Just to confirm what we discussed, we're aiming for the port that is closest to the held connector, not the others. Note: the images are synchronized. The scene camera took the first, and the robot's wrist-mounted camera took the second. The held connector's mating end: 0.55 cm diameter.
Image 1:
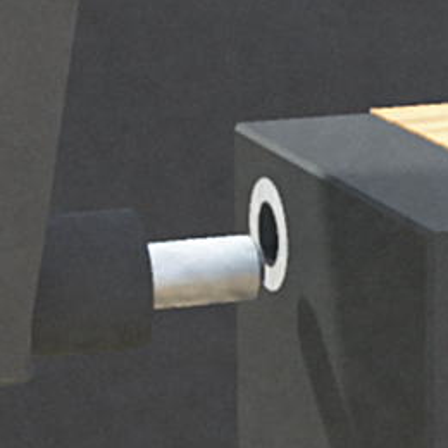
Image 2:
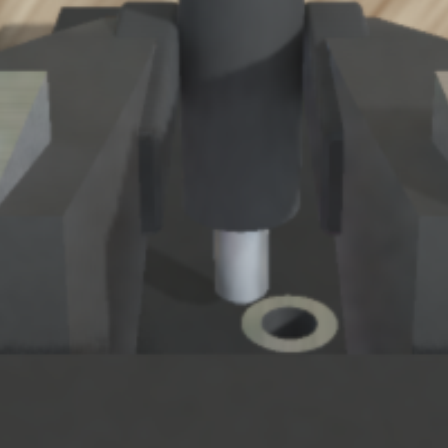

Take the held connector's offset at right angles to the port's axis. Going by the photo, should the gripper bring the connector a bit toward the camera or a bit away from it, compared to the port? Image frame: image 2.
A bit toward the camera, 1.4 mm.

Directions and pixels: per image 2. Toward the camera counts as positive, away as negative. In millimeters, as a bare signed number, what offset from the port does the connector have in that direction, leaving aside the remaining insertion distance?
-1.4

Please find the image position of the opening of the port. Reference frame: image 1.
(268, 234)

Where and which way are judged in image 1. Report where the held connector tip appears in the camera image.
(258, 266)

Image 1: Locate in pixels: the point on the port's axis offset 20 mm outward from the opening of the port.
(47, 253)

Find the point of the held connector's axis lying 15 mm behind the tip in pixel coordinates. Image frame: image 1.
(89, 282)

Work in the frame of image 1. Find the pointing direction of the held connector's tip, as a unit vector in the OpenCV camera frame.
[0.96, -0.07, 0.27]

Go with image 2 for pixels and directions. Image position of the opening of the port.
(289, 323)

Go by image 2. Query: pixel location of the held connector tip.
(241, 293)

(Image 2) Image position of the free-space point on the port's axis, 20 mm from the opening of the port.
(292, 153)

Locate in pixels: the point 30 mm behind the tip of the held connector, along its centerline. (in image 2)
(241, 27)

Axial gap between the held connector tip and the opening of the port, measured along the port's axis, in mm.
2.7 mm

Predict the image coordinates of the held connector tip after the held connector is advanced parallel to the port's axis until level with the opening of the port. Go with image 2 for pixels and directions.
(241, 314)

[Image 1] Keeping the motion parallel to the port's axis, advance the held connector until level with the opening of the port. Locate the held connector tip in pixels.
(287, 264)
